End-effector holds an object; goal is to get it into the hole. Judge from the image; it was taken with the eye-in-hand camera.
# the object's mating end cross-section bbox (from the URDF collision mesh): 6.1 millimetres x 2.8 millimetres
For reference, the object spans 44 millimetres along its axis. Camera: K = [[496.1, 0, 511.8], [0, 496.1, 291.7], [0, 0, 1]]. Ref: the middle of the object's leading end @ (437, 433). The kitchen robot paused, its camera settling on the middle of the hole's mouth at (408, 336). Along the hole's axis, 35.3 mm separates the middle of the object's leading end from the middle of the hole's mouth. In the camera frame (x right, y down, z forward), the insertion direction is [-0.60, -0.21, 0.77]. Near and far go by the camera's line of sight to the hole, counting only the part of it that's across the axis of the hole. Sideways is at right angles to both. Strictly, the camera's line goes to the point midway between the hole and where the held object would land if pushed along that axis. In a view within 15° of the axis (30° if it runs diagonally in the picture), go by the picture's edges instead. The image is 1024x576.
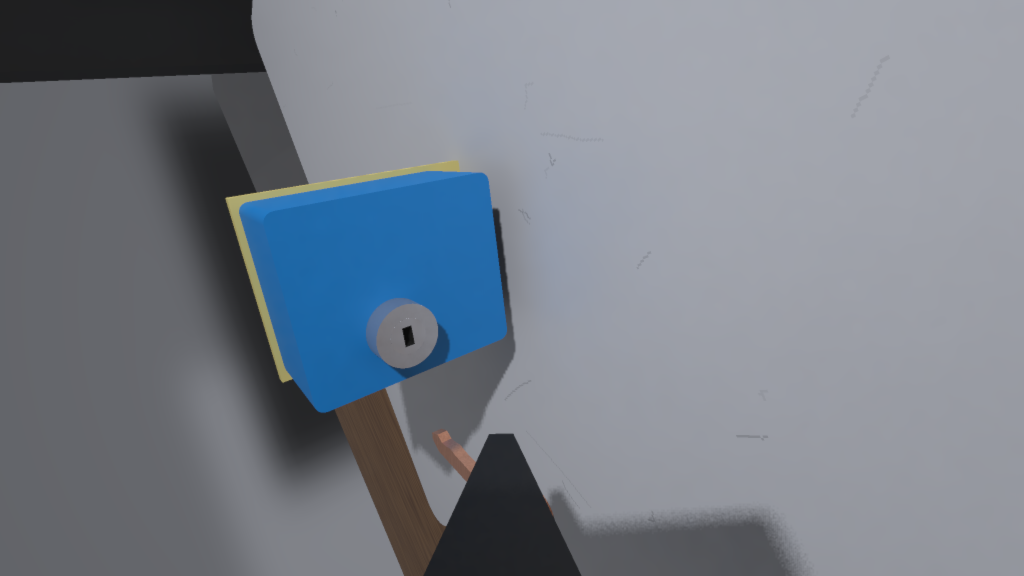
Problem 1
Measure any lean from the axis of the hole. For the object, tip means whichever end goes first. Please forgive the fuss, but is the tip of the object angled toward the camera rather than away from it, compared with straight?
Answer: Yes
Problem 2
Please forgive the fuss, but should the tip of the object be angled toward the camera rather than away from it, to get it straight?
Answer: No
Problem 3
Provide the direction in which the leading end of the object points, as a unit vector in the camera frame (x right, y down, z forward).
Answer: [-0.61, -0.32, 0.73]
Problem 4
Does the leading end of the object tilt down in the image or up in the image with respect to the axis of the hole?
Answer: Up
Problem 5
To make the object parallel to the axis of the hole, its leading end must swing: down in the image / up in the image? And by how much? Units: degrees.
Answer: Down, 4 degrees
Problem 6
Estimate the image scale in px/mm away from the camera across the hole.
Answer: 2.7
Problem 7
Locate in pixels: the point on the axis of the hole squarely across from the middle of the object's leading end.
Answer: (466, 372)
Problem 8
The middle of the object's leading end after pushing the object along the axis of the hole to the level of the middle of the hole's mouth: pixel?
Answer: (383, 386)
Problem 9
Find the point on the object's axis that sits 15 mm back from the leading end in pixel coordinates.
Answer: (467, 466)
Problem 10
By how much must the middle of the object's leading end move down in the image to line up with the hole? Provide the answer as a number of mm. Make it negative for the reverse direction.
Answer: -17
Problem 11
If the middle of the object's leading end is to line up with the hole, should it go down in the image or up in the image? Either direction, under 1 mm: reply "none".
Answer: Up
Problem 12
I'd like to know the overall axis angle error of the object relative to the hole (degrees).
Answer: 7 degrees
